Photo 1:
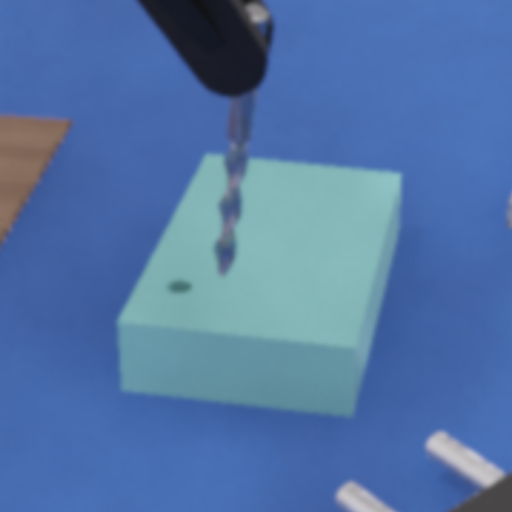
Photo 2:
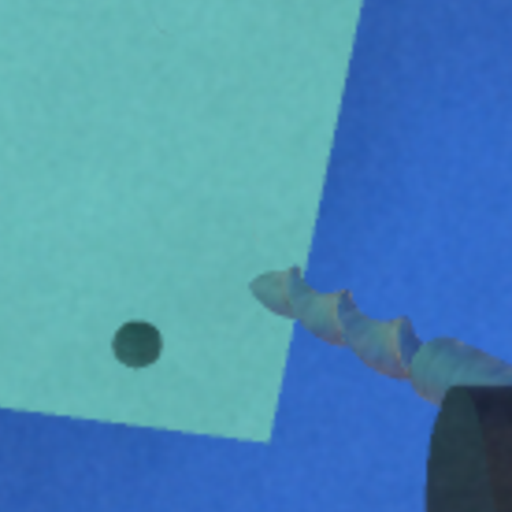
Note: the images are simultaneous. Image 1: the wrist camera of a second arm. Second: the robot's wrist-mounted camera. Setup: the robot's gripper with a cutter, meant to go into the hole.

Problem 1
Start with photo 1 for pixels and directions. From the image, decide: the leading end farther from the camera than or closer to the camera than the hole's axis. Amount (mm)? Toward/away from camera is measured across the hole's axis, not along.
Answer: Closer, 11 mm

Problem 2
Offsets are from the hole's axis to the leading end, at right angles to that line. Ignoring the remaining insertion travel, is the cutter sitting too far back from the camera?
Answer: No.

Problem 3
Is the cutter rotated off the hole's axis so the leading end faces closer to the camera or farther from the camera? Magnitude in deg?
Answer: Farther, 14.3 deg

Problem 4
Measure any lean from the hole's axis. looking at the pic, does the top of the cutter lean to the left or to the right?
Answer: right

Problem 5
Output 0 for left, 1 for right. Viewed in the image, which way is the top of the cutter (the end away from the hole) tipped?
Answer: 1

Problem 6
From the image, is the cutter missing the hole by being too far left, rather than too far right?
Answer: No

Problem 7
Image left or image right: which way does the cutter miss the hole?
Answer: Image right
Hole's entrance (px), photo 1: [179, 287]
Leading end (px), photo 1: [222, 268]
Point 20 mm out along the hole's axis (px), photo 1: [175, 186]
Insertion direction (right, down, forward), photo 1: [-0.05, 0.86, 0.52]
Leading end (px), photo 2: [273, 282]
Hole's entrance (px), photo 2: [137, 344]
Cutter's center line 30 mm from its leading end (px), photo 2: [448, 373]
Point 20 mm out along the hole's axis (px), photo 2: [141, 437]
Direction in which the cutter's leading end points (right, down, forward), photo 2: [-0.19, -0.33, 0.92]
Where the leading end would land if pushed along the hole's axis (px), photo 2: [261, 244]
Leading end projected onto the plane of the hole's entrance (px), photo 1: [223, 319]

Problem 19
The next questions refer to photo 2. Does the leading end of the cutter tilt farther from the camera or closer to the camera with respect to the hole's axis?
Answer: Farther
